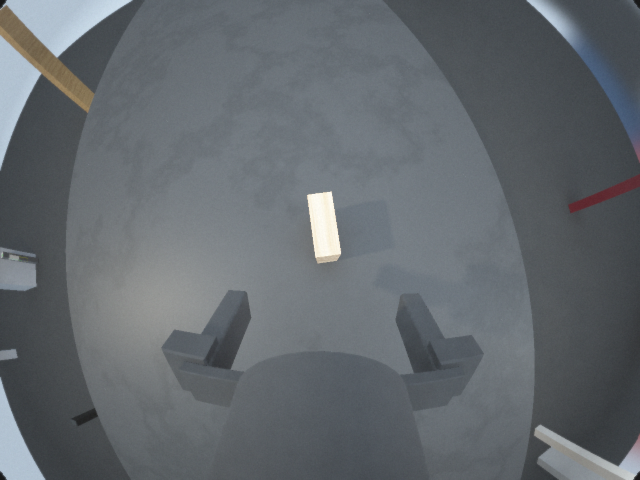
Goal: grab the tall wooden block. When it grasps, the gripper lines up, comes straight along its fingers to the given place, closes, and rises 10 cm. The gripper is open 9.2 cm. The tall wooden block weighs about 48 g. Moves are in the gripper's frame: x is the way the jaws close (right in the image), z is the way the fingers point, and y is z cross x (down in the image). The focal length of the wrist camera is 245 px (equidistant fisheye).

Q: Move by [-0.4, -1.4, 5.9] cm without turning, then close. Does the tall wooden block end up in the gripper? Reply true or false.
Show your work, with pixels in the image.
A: Open fingertips: [262, 249] and [376, 251]
Their height above the table: 7.7 cm
Way in: clear.
Between the pads: nothing. They close 0.6 cm short of it.
Answer: false

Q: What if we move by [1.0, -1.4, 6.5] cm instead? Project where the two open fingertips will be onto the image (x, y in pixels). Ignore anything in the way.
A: [280, 246] and [391, 248]

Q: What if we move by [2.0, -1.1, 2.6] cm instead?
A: [286, 271] and [418, 272]

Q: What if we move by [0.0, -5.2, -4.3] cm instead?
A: [203, 258] and [444, 261]

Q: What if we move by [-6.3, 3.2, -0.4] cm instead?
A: [177, 334] and [296, 349]

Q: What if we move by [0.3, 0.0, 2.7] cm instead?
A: [264, 284] and [392, 285]

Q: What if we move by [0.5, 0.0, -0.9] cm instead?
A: [253, 314] and [409, 316]

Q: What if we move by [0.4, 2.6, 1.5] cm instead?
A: [265, 323] and [392, 325]

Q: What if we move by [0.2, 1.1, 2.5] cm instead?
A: [262, 298] and [389, 300]
